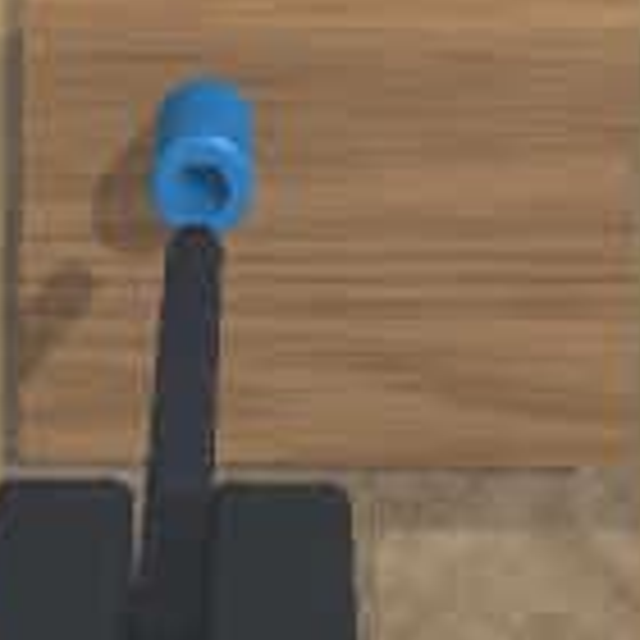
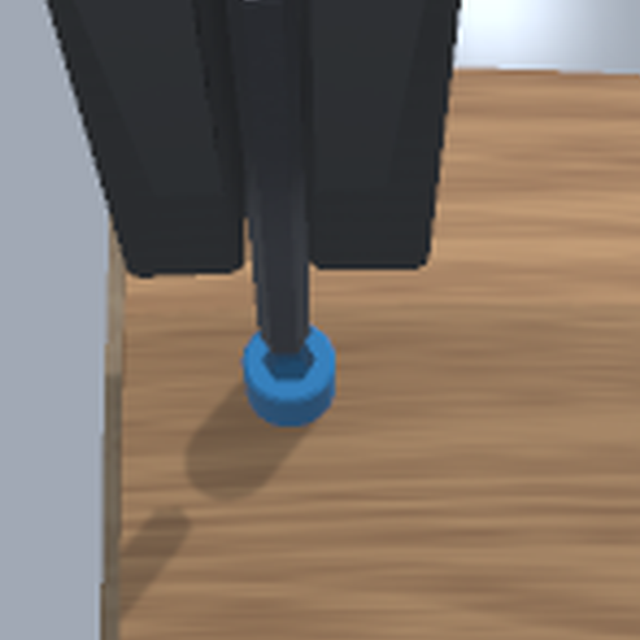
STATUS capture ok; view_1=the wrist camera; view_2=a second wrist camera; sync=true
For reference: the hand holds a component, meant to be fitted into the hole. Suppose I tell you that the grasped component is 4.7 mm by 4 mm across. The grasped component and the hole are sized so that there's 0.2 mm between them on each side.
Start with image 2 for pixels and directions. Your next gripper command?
It's lined up and straight, so push it straight in.
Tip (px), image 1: (195, 244)
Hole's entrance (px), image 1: (201, 189)
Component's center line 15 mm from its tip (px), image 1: (182, 436)
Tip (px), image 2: (284, 336)
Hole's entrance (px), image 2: (288, 359)
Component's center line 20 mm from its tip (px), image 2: (278, 231)
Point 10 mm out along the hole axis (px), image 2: (285, 314)
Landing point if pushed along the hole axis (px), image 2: (286, 359)
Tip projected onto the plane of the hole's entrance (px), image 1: (199, 189)
